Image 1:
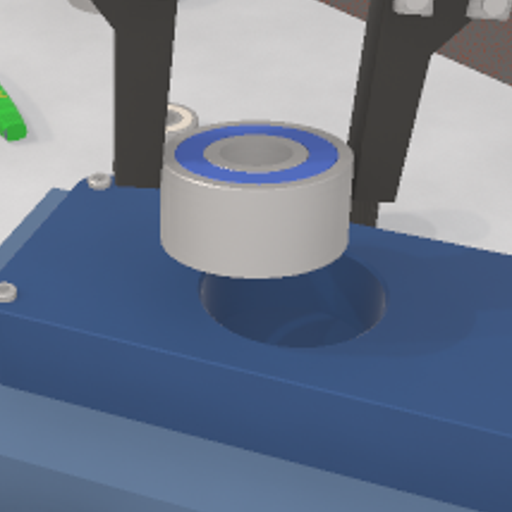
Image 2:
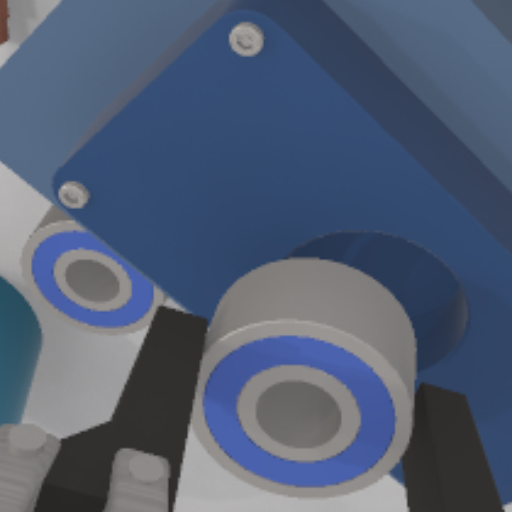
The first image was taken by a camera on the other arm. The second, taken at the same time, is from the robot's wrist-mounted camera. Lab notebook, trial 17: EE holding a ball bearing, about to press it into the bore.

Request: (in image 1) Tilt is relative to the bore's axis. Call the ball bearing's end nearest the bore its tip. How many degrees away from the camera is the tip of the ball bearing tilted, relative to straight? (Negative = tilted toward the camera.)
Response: -8°

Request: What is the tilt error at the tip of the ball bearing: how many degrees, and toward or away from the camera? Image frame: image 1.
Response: 8° toward the camera

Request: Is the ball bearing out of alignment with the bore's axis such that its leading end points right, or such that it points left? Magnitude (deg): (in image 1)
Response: right, 2°

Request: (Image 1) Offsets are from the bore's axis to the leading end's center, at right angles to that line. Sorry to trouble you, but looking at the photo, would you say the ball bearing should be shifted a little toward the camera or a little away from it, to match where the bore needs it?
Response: away

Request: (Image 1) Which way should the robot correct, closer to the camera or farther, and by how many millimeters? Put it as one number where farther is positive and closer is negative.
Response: +2 mm
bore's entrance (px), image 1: (293, 289)
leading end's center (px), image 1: (253, 237)
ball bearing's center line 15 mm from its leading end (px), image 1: (255, 169)
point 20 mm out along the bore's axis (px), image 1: (300, 210)
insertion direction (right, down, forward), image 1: [0.01, 0.77, 0.63]
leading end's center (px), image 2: (312, 346)
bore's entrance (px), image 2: (367, 311)
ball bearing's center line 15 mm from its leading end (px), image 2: (301, 400)
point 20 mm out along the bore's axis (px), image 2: (354, 387)
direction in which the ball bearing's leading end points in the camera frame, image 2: [0.11, -0.44, 0.89]
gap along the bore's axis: 14 mm
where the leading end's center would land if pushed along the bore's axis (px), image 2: (324, 295)
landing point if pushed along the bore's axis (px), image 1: (250, 291)

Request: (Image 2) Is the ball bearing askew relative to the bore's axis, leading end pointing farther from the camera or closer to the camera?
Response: farther

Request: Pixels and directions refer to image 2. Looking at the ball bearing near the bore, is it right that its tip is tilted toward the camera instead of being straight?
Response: No

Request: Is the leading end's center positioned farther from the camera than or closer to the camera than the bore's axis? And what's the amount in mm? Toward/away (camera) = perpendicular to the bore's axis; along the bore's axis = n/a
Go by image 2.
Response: closer, 2 mm

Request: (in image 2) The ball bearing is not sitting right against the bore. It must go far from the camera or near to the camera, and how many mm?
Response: Far from the camera, by 2 mm.
